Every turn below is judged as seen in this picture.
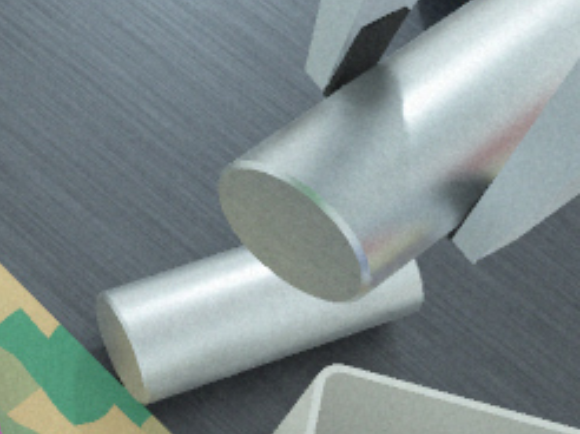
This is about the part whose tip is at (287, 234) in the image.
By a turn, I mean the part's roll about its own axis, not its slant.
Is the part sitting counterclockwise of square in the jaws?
Yes
